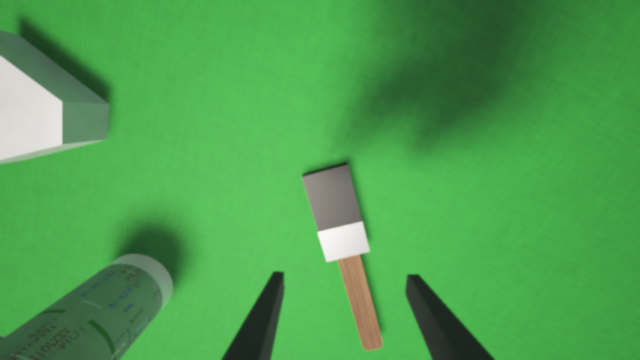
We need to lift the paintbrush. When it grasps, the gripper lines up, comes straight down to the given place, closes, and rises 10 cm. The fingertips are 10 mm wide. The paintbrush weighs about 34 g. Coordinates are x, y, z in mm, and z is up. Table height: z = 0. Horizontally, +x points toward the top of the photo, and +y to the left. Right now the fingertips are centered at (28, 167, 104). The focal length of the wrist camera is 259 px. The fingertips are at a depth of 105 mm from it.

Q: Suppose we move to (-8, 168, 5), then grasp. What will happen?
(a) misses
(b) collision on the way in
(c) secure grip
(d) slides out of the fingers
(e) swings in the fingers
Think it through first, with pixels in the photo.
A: Open fingertips: (302, 243) and (363, 244)
Their height above the table: 5 mm
Way in: a finger hits the paintbrush at (368, 251).
Answer: b

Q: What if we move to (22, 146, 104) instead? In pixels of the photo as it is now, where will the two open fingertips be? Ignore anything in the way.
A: (335, 295) and (455, 297)

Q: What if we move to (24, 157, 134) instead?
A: (304, 355) and (470, 359)

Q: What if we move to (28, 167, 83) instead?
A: (290, 253) and (392, 255)

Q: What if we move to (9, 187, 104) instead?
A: (239, 321) and (355, 323)

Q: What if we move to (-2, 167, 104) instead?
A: (286, 342) and (400, 345)

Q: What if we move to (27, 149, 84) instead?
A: (328, 256) and (430, 258)

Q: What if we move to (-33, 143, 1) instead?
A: (333, 268) and (391, 270)
